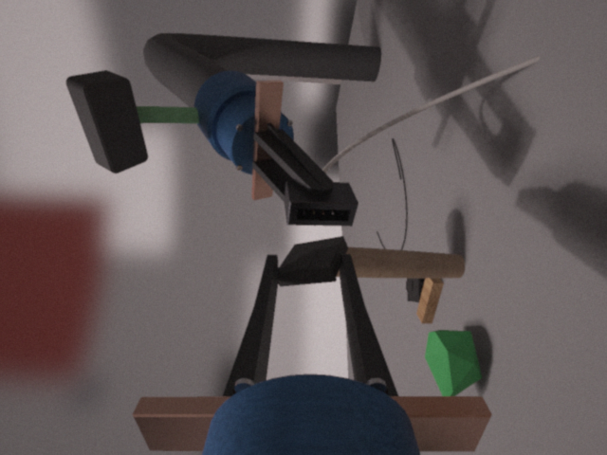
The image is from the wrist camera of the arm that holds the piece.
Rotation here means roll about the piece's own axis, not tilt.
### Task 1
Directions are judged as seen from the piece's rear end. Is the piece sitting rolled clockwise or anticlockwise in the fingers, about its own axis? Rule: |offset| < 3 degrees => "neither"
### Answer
anticlockwise

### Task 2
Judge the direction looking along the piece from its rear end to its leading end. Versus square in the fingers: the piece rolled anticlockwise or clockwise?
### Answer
anticlockwise

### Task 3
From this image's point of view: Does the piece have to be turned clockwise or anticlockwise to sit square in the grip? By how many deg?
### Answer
clockwise, 24.1 degrees

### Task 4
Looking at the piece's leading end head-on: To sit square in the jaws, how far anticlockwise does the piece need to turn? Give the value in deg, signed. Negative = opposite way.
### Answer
24.1

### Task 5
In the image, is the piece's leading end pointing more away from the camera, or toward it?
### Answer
away
